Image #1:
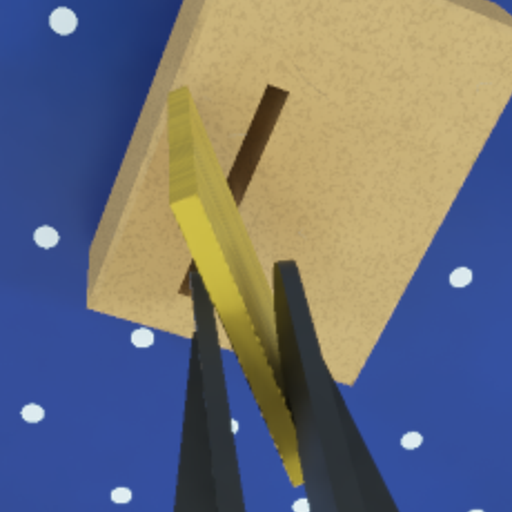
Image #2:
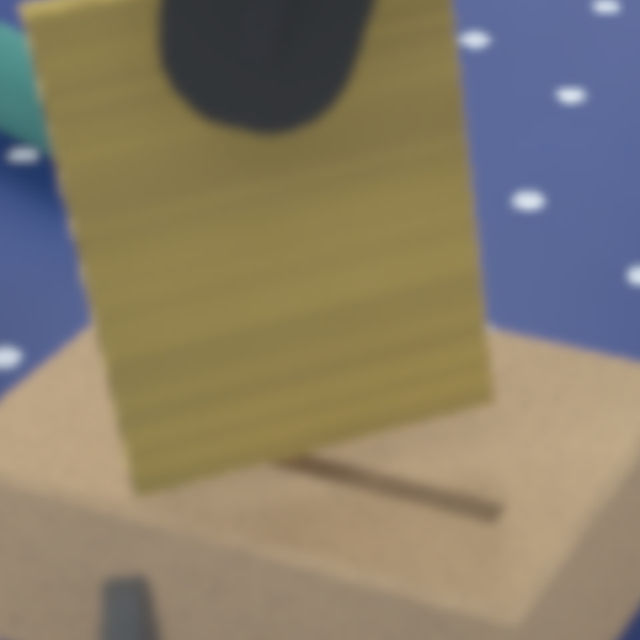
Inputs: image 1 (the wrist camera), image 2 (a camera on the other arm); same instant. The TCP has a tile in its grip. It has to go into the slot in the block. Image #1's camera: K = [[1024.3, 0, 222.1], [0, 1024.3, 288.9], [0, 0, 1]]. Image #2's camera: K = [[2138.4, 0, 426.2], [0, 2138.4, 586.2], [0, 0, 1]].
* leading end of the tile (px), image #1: (224,201)
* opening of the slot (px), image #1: (231,197)
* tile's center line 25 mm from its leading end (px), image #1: (232,254)
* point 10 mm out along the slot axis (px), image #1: (236,221)
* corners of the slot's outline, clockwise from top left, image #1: (267,83), (289,92), (198,299), (177,293)
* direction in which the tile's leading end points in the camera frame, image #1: [-0.05, -0.40, 0.91]
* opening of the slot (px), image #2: (330,470)
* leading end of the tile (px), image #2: (314,443)
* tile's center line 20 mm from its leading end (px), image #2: (289,291)
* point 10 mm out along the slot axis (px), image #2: (327,396)
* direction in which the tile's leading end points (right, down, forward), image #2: [0.11, 0.79, 0.61]
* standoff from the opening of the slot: 4.7 mm
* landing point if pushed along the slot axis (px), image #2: (316,478)
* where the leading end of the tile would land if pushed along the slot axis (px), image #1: (221,190)

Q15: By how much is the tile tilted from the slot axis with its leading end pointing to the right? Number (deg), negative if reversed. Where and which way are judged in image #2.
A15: 5.9

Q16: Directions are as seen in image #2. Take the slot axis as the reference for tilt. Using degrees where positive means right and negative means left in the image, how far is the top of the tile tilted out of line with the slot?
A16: -5.9°

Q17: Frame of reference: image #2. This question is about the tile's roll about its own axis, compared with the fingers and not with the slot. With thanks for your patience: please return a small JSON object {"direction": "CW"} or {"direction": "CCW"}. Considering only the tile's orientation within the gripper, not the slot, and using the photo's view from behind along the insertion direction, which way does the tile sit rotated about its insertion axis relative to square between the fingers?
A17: {"direction": "CCW"}

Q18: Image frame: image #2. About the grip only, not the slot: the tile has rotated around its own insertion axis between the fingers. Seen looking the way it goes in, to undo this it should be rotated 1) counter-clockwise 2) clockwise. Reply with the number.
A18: 2

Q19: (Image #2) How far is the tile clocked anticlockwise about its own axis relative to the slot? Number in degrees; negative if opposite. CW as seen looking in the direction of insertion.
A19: 42.9

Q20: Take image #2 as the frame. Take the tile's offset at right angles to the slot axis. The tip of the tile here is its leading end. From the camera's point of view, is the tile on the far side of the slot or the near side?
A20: The near side

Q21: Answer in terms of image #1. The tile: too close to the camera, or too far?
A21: Too close
